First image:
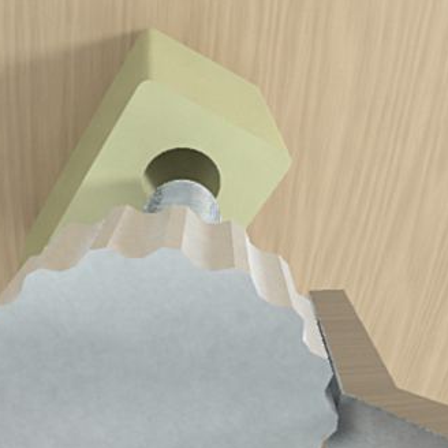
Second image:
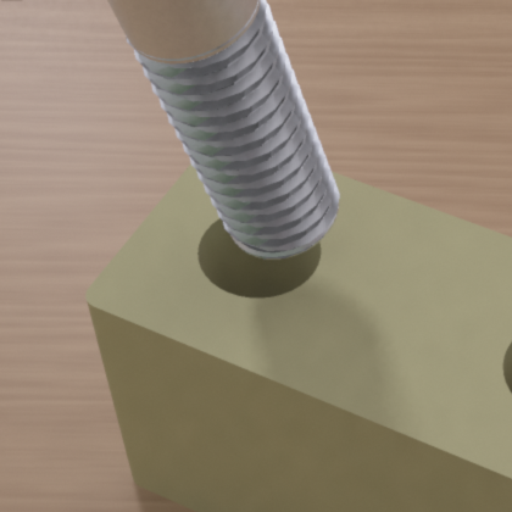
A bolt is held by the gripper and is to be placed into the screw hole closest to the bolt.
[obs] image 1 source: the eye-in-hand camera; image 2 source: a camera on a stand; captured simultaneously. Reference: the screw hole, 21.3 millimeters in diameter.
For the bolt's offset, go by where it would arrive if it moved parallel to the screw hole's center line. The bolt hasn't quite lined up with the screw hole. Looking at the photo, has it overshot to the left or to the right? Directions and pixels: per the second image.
It has overshot to the right.

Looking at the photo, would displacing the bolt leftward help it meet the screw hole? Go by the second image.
Yes

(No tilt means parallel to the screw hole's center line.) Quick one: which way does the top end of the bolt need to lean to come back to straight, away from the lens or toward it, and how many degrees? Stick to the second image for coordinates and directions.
Away from the lens, 5°

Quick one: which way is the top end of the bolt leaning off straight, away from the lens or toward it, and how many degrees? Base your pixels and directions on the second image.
Toward the lens, 5°

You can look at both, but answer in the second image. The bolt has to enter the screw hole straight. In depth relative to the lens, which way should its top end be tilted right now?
Away from the lens

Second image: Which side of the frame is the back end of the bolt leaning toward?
Left

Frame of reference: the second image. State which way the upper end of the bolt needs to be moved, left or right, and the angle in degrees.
Right, 14 degrees

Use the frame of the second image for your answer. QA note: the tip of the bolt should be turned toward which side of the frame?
Left
